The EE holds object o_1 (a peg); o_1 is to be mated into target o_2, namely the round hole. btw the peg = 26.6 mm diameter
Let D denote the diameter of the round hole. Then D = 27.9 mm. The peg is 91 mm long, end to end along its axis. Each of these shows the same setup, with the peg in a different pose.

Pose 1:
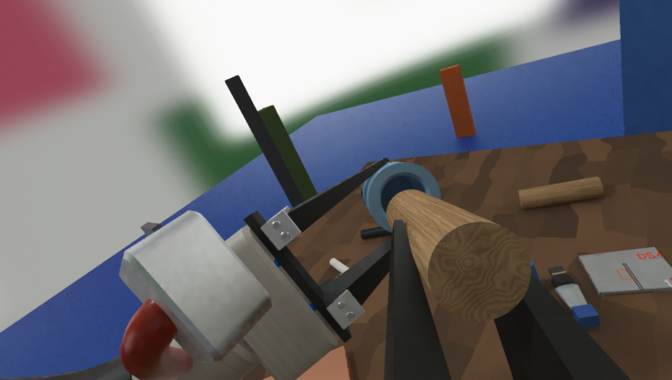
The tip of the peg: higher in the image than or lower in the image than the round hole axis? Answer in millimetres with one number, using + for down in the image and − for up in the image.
5.9

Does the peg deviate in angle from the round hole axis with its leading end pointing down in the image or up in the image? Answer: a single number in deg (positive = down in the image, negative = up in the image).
0

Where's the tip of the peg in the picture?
[411, 213]

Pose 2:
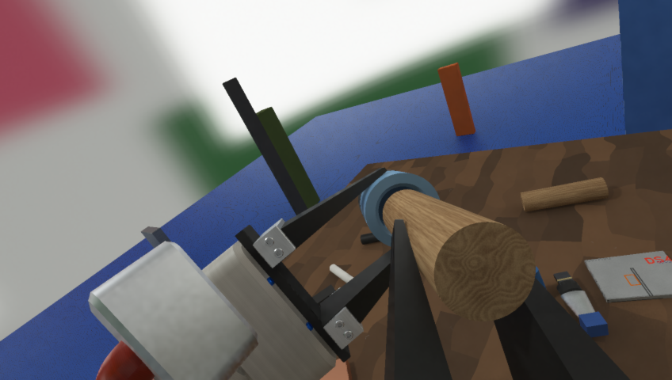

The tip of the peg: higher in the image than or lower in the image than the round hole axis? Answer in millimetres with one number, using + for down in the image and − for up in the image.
0.0

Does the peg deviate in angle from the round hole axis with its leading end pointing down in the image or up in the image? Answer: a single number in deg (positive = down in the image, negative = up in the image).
0

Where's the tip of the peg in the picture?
[407, 213]

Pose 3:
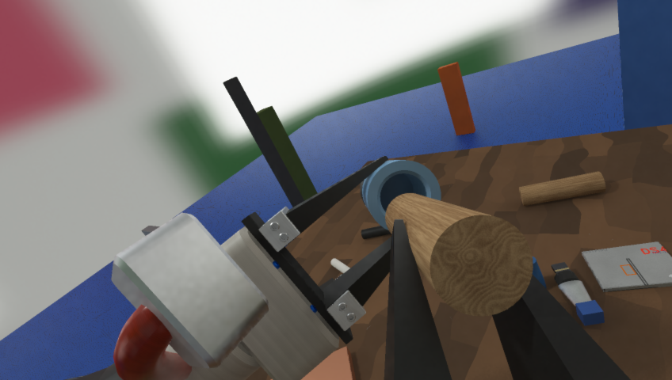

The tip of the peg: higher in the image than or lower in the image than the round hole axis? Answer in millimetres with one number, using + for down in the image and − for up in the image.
9.1

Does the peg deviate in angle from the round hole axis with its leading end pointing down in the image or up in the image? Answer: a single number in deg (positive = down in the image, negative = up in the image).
2

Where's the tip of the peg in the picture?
[409, 217]

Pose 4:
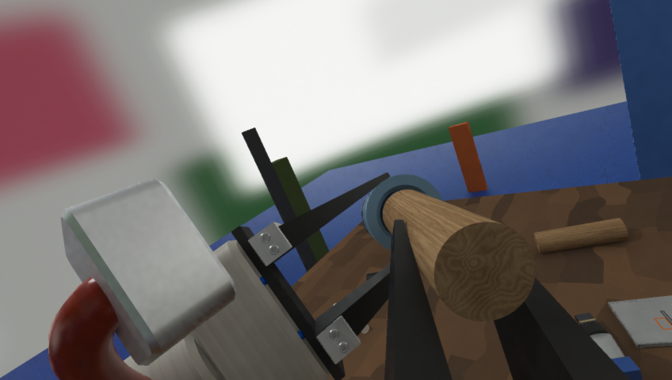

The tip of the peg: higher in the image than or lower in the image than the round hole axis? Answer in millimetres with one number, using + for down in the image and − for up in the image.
0.2

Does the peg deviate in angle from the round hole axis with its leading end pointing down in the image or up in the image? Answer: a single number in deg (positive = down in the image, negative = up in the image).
-10

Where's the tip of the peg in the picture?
[407, 213]
